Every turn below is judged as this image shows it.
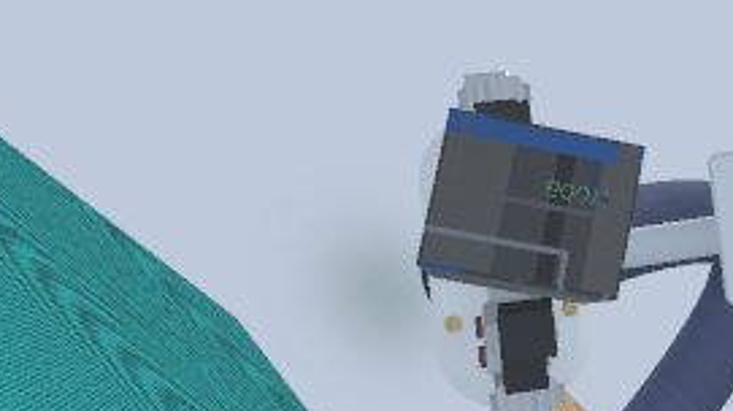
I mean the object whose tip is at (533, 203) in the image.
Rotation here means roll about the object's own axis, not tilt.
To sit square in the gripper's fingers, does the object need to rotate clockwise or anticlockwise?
Anticlockwise

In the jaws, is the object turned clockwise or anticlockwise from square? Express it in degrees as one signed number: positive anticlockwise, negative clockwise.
-18
